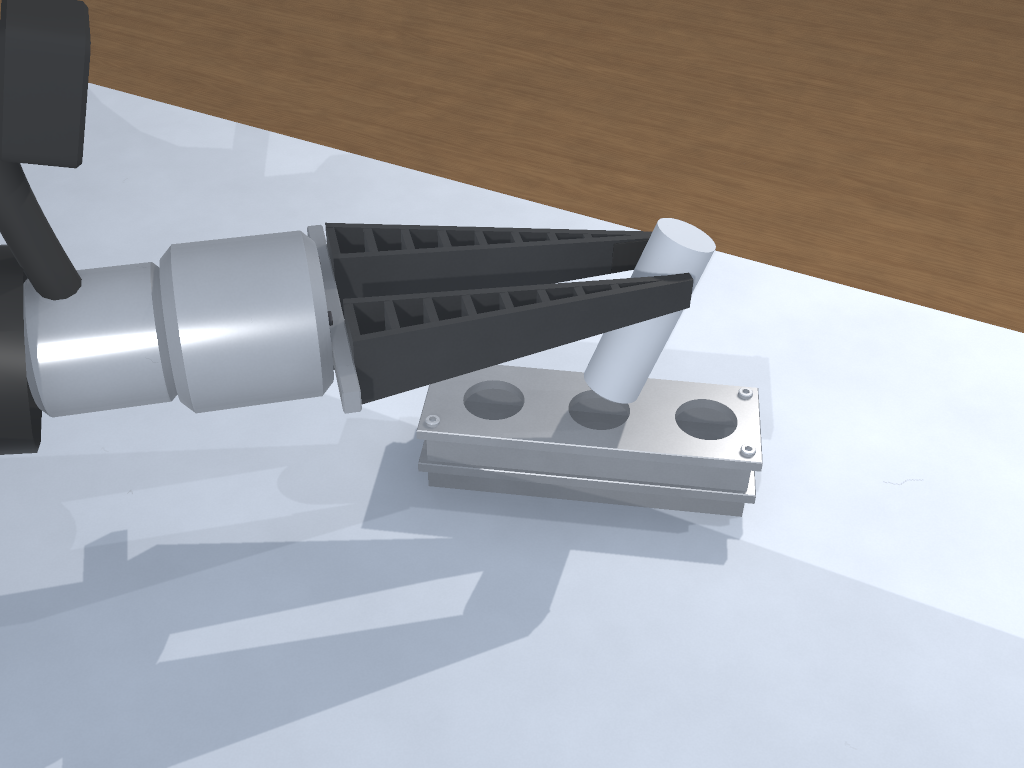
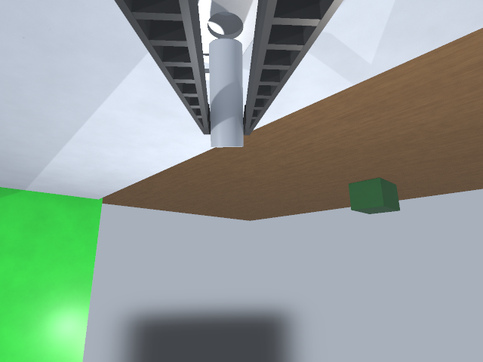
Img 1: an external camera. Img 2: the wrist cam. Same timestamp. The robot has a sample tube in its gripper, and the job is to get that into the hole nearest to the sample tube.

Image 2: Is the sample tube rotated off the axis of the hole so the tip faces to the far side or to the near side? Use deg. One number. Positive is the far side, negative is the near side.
-20.8
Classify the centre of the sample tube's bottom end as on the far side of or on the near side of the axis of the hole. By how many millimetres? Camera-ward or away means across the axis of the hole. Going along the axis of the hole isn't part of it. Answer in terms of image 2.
far side, 4 mm
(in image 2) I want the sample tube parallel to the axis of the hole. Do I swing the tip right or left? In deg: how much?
right, 1.6°
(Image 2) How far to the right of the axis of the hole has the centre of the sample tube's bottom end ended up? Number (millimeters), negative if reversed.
0
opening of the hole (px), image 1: (599, 409)
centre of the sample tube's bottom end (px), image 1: (610, 386)
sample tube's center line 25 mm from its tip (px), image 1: (635, 335)
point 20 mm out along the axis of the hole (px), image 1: (602, 370)
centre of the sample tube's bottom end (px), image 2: (225, 43)
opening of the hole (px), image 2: (225, 26)
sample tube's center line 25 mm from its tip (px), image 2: (226, 81)
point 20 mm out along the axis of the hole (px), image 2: (225, 51)
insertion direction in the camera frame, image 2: [-0.01, -0.97, 0.26]
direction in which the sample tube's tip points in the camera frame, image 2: [-0.01, -0.99, -0.10]
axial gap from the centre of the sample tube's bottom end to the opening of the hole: 11 mm
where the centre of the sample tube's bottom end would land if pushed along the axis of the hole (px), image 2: (225, 30)
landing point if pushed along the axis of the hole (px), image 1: (608, 407)
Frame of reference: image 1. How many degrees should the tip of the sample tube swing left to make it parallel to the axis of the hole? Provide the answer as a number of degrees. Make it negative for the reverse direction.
-18.9
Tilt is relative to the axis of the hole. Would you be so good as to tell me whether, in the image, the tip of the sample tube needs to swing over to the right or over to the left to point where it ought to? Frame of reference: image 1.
It needs to swing 18.9° over to the right.
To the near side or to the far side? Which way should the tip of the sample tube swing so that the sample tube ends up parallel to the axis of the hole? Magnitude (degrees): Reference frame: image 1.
far side, 9.0°
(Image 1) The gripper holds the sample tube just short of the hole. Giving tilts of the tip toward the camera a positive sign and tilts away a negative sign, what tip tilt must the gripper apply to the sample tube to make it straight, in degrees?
-9.0°
